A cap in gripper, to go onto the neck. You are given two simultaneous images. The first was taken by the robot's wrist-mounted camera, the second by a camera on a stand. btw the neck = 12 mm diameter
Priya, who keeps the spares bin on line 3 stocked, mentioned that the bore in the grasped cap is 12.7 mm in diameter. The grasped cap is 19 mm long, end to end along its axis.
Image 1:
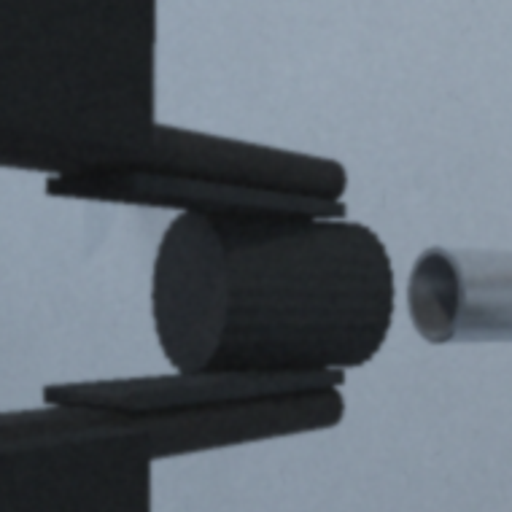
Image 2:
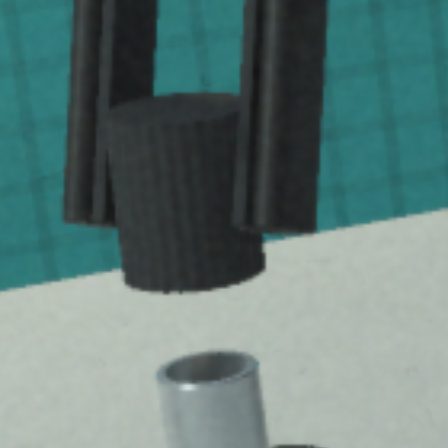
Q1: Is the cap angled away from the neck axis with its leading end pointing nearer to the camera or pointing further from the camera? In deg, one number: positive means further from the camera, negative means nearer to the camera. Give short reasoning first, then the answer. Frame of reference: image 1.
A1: Leading end at [350, 294]
10 mm back along its center line: [271, 293]
If it were straight, that would be at [268, 293]
The difference has a component of 2.8 px nearer to the camera
At about 4.39 px/mm, that's 2.8 / 4.39 = 0.6 mm
Its rear end leans asin(0.6 / 10) = 3° that way, so its leading end points further from the camera
So: +3
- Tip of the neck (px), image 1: [434, 294]
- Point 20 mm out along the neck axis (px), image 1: [280, 292]
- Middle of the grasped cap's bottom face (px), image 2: [195, 273]
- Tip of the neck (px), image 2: [206, 367]
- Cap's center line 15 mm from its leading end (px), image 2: [180, 145]
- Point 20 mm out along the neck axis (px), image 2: [183, 202]
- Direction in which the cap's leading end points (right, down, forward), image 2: [0.07, 0.94, 0.34]
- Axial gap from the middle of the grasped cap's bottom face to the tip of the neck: 11.4 mm
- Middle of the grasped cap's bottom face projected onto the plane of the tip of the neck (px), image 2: [208, 367]
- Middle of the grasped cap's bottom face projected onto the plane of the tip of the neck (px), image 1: [434, 295]
